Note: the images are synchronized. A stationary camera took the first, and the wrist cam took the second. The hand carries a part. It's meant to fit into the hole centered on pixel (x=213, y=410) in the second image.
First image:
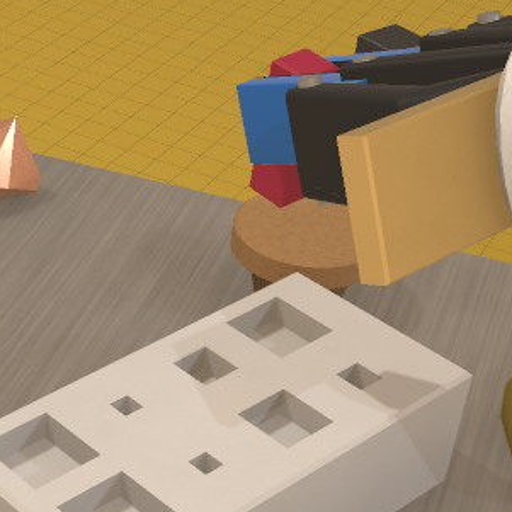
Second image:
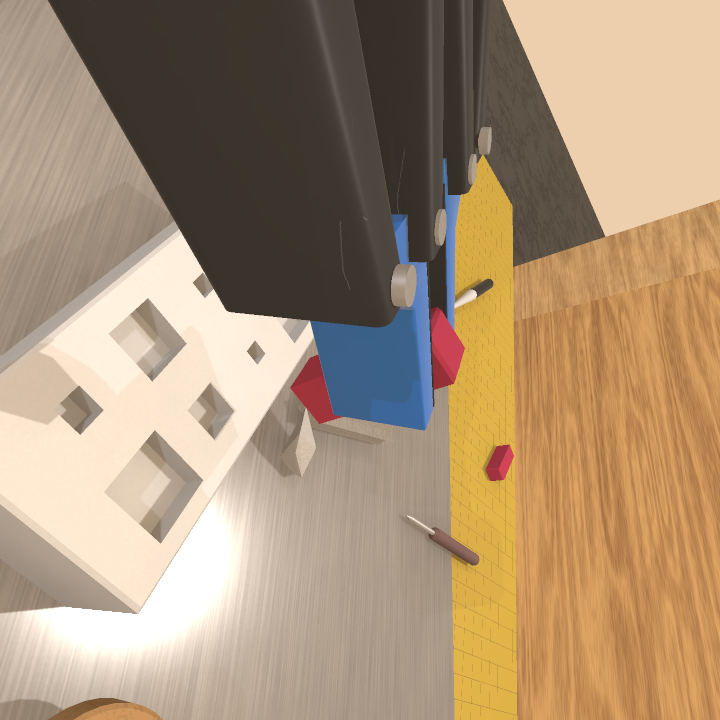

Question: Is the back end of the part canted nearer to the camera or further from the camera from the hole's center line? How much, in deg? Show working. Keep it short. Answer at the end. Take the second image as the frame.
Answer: If it were straight, the part would be seen about 50° from end-on
It's seen about 50° from end-on
Its back end leans 50 - 50 = 0°
So: 0°
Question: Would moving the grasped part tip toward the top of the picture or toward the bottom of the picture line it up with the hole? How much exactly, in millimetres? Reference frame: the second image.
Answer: 1.2 mm up
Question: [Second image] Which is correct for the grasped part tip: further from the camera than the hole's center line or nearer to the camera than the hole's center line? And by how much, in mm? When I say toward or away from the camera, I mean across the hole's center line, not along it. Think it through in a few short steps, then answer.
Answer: The second image: tip at [312, 391], hole at [213, 410]
The first image: tip at [280, 192], hole at [205, 364]
Let g be the gap along the axis, d the offset away from the second image's camera, and s the offset downward in the second image
s ≈ 1.2 mm
In the second image it looks 20.3 mm out along the axis: 0.64 g + 0.77 d = 20.3
In the first image it looks 40.4 mm out along the axis: 0.81 g - 0.16 d + 0.57 s = 40.4
Solving: g = 46.6 mm, d = -12.4 mm
So: 12.4 mm nearer
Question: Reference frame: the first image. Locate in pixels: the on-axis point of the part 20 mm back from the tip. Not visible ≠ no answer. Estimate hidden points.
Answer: [295, 115]
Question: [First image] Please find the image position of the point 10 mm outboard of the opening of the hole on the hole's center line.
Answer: [209, 331]
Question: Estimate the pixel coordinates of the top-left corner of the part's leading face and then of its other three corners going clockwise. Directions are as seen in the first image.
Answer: [252, 189], [280, 177], [308, 196], [280, 208]
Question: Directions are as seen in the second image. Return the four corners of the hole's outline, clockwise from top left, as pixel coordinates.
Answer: [211, 382], [235, 410], [215, 439], [189, 410]
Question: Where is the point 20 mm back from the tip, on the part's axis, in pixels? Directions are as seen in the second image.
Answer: [389, 364]
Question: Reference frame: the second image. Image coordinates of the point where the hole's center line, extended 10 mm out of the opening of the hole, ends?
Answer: [237, 404]
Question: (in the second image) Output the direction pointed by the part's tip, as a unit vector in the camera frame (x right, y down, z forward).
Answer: [-0.76, 0.29, 0.58]
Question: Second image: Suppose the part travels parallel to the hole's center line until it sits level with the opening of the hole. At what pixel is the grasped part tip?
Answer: [176, 424]
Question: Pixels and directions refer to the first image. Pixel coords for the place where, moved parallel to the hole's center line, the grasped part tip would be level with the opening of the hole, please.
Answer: [255, 359]
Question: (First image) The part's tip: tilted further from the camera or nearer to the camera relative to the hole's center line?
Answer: Further
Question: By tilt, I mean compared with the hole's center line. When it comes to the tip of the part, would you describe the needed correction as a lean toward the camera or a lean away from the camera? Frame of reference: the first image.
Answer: Toward
